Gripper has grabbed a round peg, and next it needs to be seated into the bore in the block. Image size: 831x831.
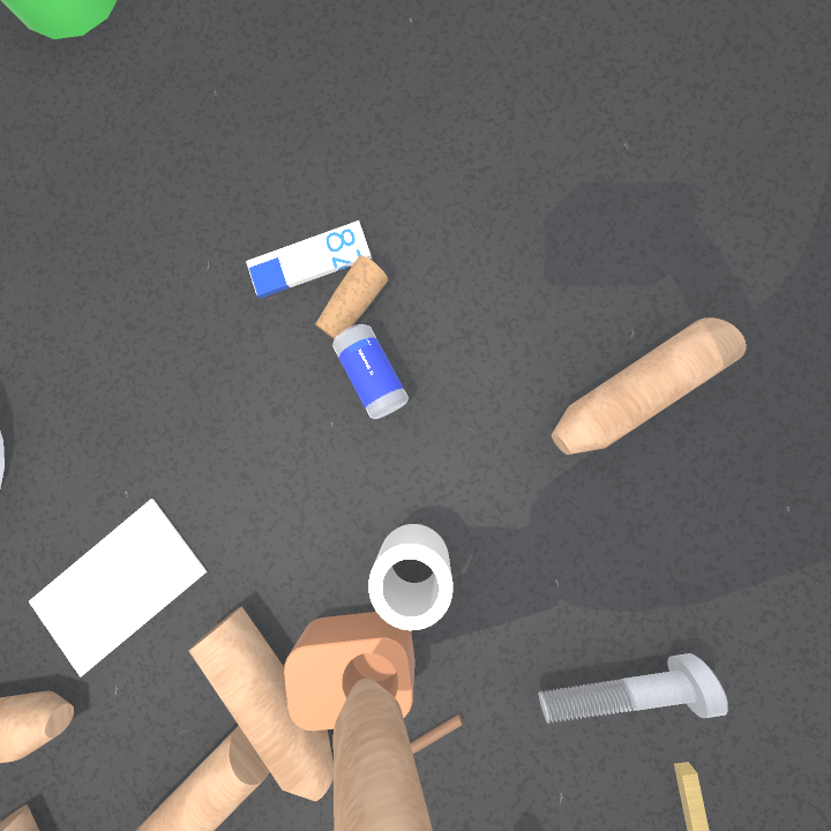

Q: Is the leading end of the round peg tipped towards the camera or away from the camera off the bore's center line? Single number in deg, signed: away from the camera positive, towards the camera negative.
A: 5

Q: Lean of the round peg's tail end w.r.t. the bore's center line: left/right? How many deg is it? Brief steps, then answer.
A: Leading end at [364, 693]
30 mm back along its center line: [373, 763]
If it were straight, that would be at [345, 768]
The difference has a component of 26.2 px right
At about 2.99 px/mm, that's 26.2 / 2.99 = 8.8 mm
Its tail end leans asin(8.8 / 30) = 17° that way, so its leading end points left
Answer: Right, 17 degrees

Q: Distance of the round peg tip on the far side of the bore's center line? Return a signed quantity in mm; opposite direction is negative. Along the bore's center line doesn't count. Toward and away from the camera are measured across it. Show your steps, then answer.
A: Leading end at [364, 693], bore at [370, 682]
Gap along the axis ≈ 11.8 mm
Pushed straight in, it lands at [369, 673]
Its miss has a component of 9.0 px towards the camera
Scale that way ≈ 2.22 px/mm
Offset = 9.0 / 2.22 = 4.1 mm
Answer: -4.1

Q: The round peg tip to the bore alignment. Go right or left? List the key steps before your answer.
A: Leading end at [364, 693], bore at [370, 682]
Gap along the axis ≈ 11.8 mm
Pushed straight in, it lands at [369, 673]
Its miss has a component of 2.6 px left
Scale that way ≈ 2.15 px/mm
Offset = 2.6 / 2.15 = 1.2 mm
Answer: Right

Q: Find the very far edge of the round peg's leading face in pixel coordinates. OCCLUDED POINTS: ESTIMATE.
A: [360, 710]

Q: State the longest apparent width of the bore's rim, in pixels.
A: 59 px

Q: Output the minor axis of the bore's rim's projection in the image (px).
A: 56 px

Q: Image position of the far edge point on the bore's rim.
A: [363, 711]

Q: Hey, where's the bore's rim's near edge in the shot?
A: [377, 654]

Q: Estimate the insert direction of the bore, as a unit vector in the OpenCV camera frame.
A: [0.05, 0.05, 1.00]

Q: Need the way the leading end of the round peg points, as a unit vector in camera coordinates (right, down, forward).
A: [-0.26, 0.06, 0.96]

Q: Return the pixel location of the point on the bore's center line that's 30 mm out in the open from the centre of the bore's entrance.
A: [354, 746]
